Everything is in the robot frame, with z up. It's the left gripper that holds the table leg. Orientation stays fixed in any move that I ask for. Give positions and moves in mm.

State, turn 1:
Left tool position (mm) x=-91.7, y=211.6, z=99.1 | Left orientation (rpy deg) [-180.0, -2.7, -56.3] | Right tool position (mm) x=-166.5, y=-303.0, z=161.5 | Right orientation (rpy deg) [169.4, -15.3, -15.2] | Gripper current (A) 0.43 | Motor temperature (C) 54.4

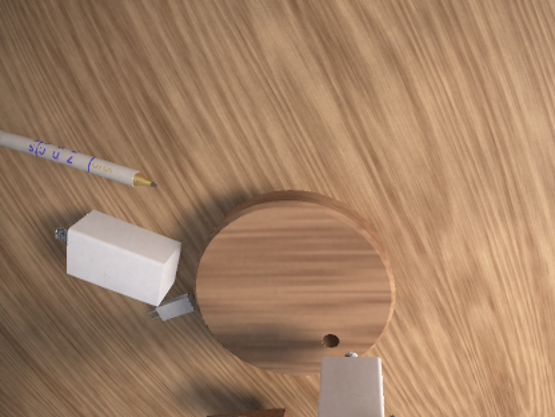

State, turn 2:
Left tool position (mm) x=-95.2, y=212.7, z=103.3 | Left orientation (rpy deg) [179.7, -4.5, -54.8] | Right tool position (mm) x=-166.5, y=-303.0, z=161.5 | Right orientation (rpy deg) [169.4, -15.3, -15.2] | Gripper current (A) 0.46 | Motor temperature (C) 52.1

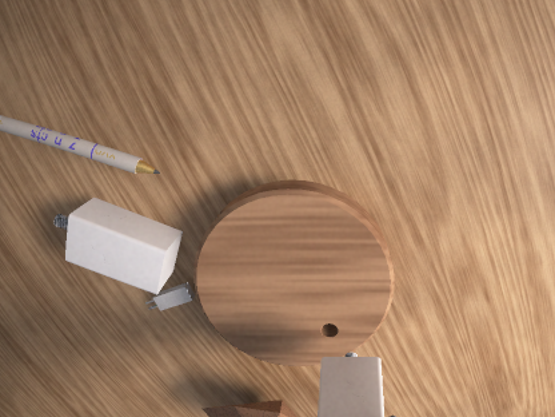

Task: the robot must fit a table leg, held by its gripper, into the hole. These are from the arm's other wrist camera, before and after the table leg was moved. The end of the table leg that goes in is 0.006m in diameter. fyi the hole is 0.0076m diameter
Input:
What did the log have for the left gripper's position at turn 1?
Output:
x=-91.7, y=211.6, z=99.1
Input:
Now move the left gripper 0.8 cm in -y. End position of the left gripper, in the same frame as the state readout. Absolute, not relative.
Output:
x=-95.2, y=204.7, z=103.3
